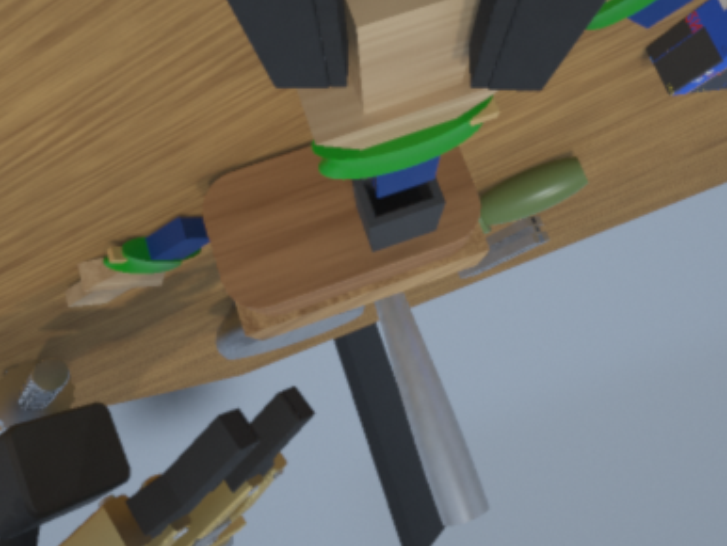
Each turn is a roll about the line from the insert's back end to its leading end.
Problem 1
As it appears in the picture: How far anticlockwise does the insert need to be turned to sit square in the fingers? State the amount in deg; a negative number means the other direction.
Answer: -20
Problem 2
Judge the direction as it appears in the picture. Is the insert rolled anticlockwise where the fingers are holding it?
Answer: yes
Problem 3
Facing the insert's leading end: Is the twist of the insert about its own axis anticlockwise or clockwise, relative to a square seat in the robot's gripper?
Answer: clockwise
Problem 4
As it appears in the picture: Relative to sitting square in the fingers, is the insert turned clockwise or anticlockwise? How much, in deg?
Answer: 20° anticlockwise
